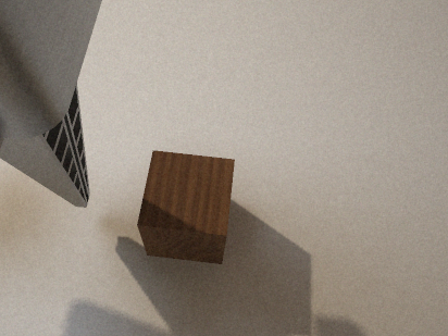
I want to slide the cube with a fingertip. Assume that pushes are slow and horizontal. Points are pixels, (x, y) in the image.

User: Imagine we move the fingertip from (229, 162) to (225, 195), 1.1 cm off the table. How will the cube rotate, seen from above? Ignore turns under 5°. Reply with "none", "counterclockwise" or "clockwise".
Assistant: clockwise
